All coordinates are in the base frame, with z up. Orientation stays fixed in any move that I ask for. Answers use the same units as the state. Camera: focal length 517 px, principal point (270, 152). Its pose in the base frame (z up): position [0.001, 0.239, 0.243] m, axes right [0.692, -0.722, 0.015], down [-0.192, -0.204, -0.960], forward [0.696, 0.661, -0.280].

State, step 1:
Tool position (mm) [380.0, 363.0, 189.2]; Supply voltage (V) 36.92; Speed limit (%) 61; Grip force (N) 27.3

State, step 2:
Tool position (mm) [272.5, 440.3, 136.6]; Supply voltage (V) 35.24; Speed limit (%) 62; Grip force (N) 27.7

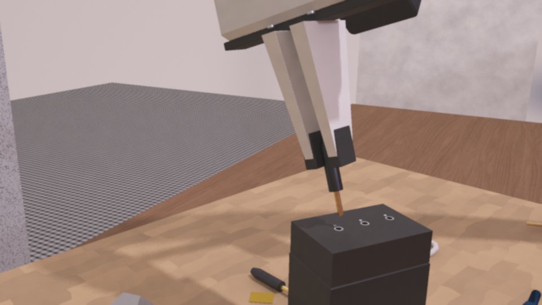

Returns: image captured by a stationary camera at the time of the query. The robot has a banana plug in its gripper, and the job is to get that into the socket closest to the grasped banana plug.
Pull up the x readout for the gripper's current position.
272.5
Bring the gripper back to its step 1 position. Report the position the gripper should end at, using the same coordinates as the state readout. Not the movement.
[380.0, 363.0, 189.2]
